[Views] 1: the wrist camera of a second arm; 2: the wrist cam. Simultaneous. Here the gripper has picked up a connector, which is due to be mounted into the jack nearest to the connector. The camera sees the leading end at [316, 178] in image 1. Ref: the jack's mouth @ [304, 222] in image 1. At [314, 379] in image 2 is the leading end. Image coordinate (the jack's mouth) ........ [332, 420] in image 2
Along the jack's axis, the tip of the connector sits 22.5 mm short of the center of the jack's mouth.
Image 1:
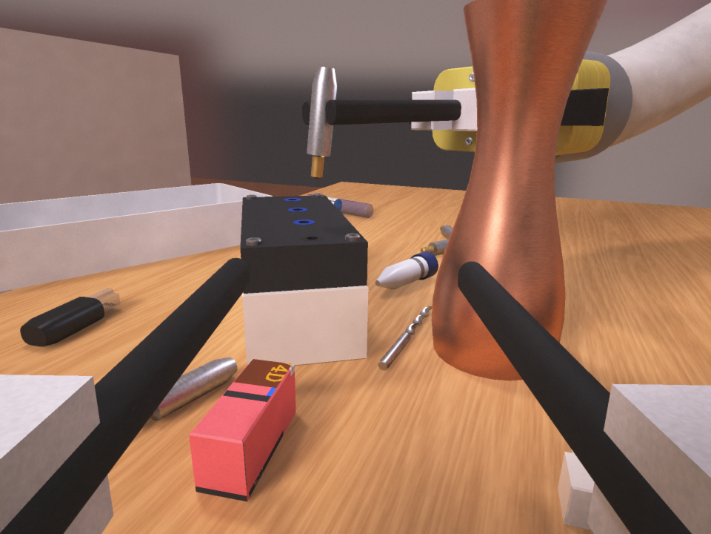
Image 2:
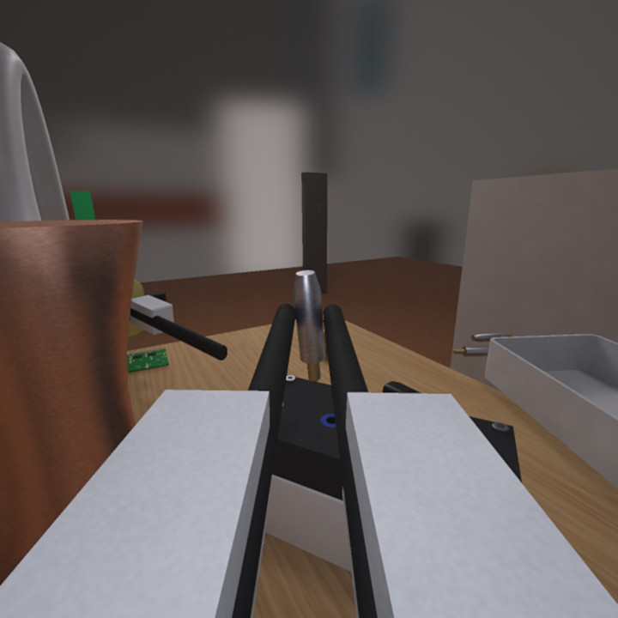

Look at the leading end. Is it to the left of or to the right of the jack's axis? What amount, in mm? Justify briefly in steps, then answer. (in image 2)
Leading end at [314, 379], jack at [332, 420]
Gap along the axis ≈ 22.5 mm
Pushed straight in, it lands at [314, 423]
Its miss has a component of 17.3 px left
Scale that way ≈ 2.17 px/mm
Offset = 17.3 / 2.17 = 8.0 mm
So: Left, 8.0 mm

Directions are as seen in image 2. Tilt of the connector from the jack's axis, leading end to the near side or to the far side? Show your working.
If it were straight, the connector would be seen about 62° from end-on
It's seen about 58° from end-on
Its tail end leans 62 - 58 = 4° to the near side, so its leading end points to the far side
So: Far side

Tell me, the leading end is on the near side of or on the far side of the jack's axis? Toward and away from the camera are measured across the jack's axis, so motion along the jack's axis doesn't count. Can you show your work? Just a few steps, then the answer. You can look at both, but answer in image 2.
Image 2: leading end at [314, 379], jack at [332, 420]
Image 1: leading end at [316, 178], jack at [304, 222]
Let g be the gap along the axis, d the offset away from image 2's camera, and s the offset to the right in image 2
s ≈ -8.0 mm
In image 2 it looks 16.8 mm out along the axis: 0.82 g + 0.57 d + 0.02 s = 16.8
In image 1 it looks 6.3 mm across the axis (right is positive): -0.87 d - 0.49 s = 6.3
Solving: g = 22.6 mm, d = -2.7 mm
So: Near side
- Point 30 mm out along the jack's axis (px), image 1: [302, 160]
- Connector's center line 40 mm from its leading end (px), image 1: [324, 88]
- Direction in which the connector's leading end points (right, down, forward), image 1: [-0.12, 0.94, 0.33]
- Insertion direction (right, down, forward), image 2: [0.01, 0.96, 0.28]
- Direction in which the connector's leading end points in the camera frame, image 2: [0.08, 0.93, 0.35]
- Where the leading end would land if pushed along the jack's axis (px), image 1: [317, 224]
